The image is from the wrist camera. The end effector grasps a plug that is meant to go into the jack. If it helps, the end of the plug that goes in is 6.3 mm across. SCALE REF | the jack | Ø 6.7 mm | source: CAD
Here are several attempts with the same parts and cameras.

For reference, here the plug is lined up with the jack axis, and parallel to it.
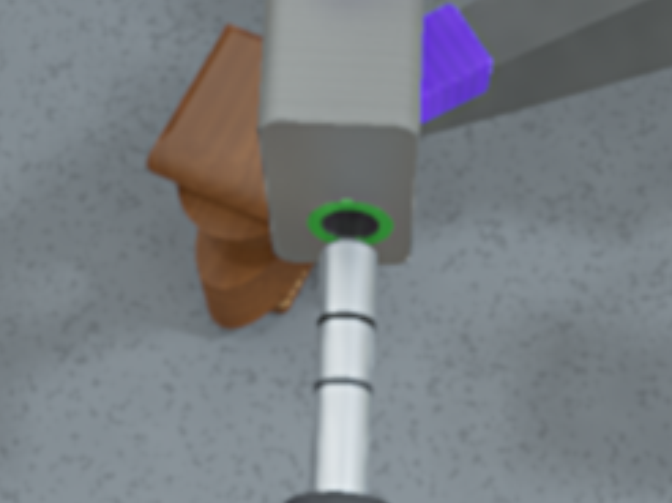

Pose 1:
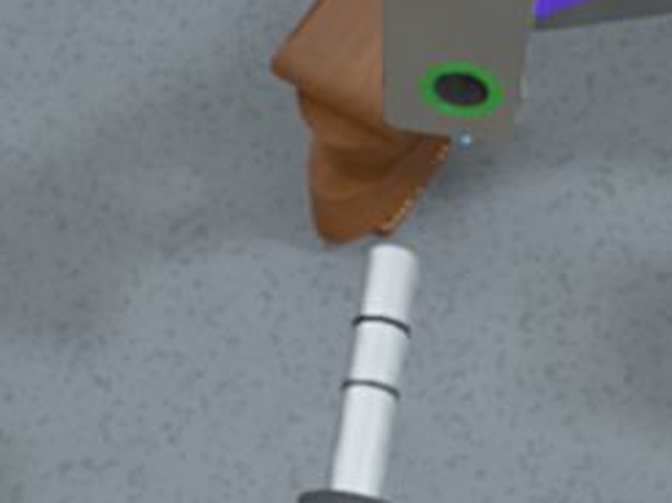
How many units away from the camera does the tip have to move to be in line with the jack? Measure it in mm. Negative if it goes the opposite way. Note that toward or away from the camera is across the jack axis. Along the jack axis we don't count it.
-1

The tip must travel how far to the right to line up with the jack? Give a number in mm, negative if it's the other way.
4

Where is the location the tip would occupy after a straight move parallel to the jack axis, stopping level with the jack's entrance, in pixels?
[422, 90]

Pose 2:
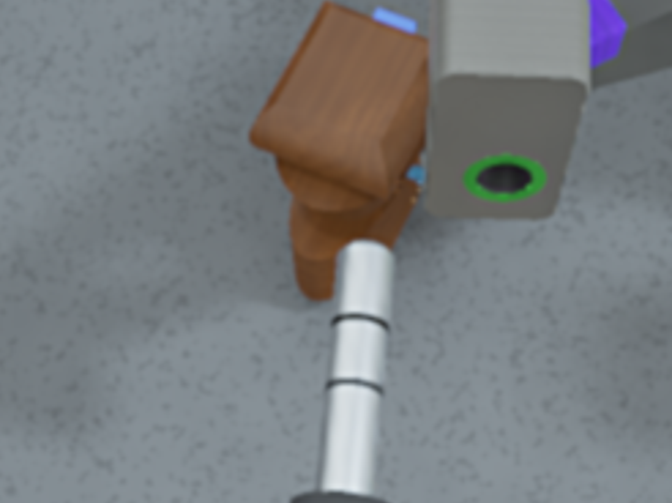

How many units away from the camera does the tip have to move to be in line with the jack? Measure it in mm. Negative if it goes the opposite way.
4

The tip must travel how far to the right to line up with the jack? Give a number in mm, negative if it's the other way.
15

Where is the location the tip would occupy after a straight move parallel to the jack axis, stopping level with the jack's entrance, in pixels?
[370, 157]

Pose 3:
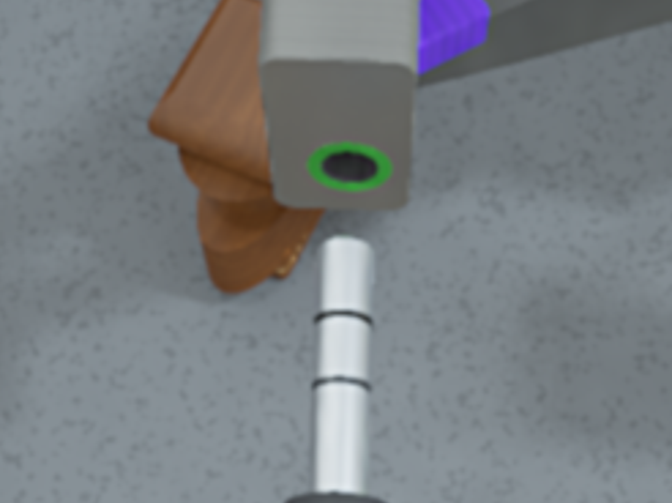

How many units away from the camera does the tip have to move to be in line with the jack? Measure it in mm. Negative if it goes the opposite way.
1

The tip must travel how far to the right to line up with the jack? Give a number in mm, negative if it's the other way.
0

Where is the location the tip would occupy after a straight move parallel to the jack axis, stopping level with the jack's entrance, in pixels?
[349, 161]

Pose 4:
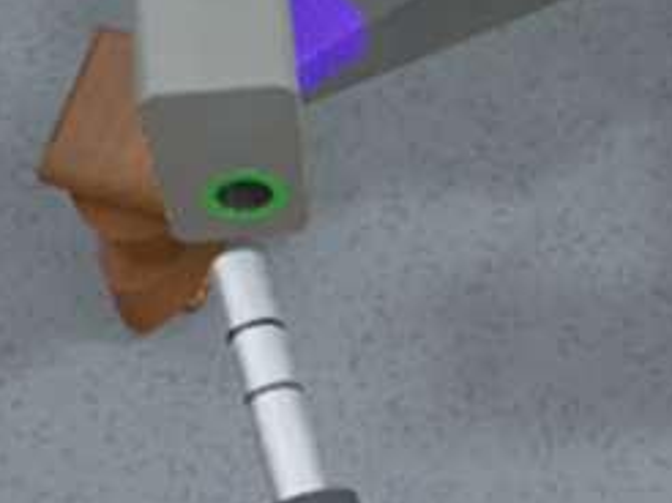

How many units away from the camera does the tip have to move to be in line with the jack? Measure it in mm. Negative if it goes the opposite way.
-1

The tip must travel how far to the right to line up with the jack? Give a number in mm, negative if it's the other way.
2

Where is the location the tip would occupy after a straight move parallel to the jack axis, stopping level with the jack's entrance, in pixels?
[229, 203]

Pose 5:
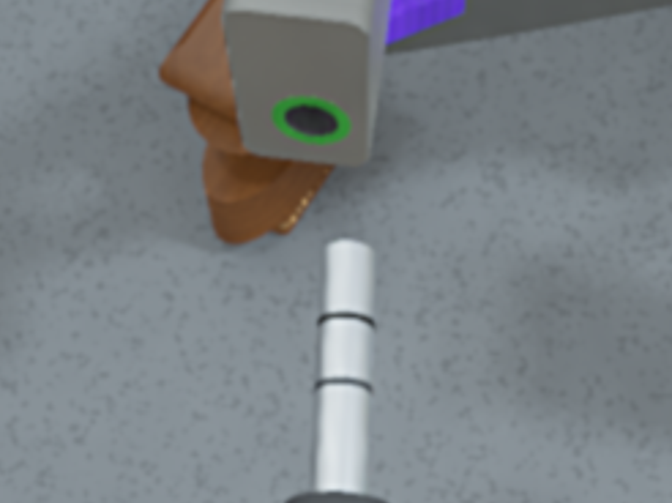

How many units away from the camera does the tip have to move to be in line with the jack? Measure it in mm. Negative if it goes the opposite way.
8

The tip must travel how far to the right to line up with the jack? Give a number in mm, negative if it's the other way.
-6

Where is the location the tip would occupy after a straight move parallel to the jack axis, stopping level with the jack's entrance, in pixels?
[371, 91]

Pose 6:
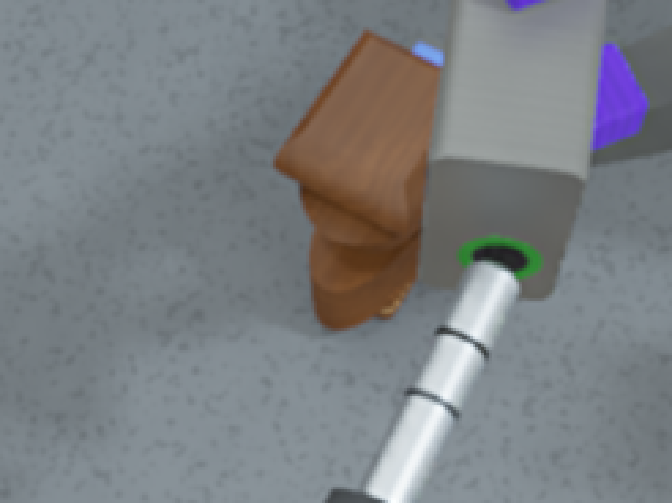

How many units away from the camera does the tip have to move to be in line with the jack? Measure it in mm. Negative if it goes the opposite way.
3

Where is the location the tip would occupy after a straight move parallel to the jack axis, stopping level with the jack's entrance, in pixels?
[500, 244]

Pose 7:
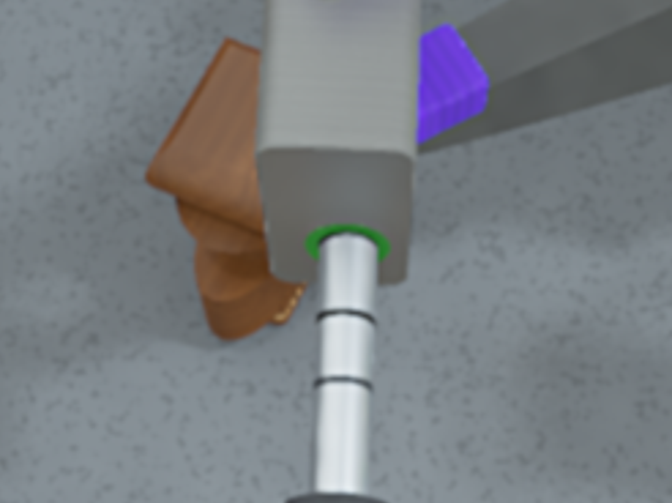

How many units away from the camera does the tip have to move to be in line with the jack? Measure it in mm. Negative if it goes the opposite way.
2

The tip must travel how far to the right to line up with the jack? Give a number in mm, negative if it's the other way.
0

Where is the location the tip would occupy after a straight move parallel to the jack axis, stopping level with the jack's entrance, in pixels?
[349, 235]
